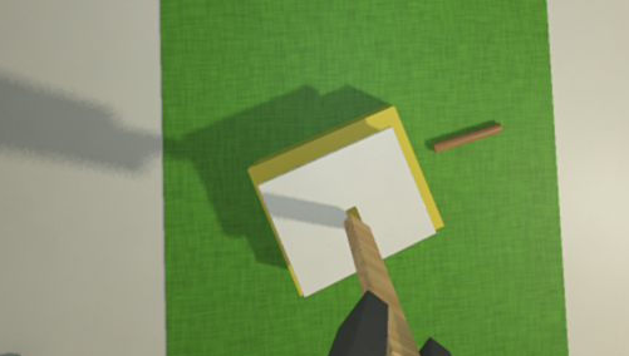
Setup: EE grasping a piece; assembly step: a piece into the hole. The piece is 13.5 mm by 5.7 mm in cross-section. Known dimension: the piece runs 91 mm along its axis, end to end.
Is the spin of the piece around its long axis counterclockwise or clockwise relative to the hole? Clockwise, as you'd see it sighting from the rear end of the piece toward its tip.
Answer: counterclockwise
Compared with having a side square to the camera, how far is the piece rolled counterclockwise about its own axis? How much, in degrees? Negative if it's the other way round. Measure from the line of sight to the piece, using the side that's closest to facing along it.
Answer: 35
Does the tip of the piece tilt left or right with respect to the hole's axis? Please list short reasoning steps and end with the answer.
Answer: Tip at x=356, y=224
50 mm back along its center line: x=376, y=285
If it were straight, that would be at x=360, y=266
The difference has a component of 14.3 px right
At about 2.57 px/mm, that's 14.3 / 2.57 = 5.6 mm
Its rear end leans asin(5.6 / 50) = 6° that way, so its tip points left
So: left
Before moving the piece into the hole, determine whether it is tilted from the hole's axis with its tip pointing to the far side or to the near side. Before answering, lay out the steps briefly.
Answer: If it were straight, the piece would be seen about 18° from end-on
It's seen about 29° from end-on
Its rear end leans 29 - 18 = 11° to the far side, so its tip points to the near side
So: near side
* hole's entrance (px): x=355, y=220
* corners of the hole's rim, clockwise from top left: x=344, y=210, x=355, y=205, x=366, y=230, x=355, y=235
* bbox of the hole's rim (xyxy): [344, 205, 366, 235]
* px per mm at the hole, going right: 2.0
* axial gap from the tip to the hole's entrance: 3.7 mm
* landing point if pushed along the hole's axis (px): x=356, y=221
